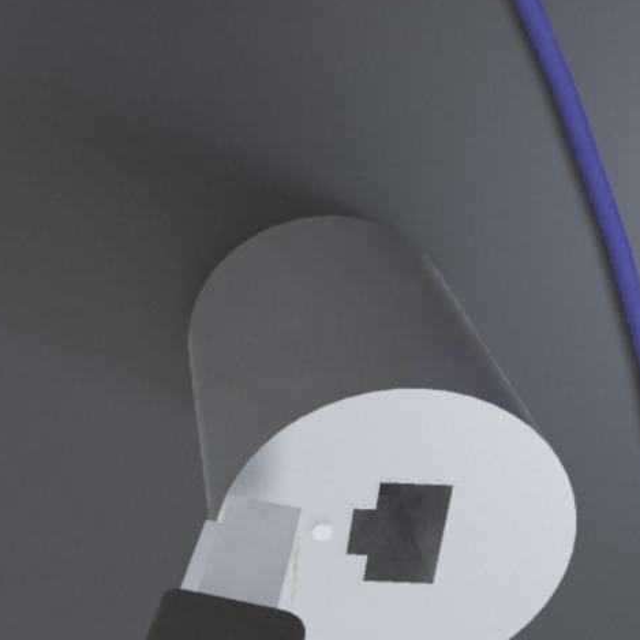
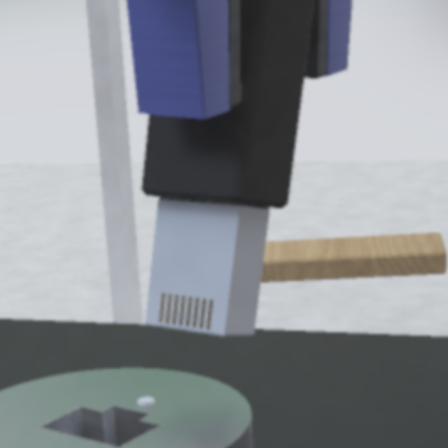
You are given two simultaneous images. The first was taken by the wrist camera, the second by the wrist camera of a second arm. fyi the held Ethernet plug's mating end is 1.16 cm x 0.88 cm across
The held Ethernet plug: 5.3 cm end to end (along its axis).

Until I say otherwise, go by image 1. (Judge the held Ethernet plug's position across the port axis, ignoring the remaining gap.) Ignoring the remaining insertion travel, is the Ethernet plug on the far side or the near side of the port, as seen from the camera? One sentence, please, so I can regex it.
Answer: It is on the near side.
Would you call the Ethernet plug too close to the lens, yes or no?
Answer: Yes
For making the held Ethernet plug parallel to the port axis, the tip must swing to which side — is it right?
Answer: No
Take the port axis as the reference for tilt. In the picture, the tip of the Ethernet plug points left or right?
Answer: right
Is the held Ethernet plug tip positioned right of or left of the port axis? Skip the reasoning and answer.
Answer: Left
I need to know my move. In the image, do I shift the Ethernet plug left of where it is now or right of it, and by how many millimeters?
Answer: Right of it, 13.8 mm
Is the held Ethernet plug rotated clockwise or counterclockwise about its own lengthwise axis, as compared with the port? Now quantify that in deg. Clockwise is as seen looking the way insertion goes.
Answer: Counterclockwise, 3°
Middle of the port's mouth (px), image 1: (407, 533)
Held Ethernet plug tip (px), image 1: (263, 550)
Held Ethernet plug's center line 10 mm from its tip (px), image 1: (242, 623)
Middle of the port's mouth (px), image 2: (99, 426)
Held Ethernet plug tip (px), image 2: (199, 330)
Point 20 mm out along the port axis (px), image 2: (83, 258)
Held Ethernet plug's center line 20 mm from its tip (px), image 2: (219, 157)
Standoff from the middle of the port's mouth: 7.5 mm
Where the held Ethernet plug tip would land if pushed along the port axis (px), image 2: (202, 388)
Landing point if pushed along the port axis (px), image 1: (254, 502)
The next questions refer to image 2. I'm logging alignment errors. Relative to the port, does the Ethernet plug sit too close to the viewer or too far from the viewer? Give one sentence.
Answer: It sits too far from the viewer.
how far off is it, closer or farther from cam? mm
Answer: farther, 10.0 mm
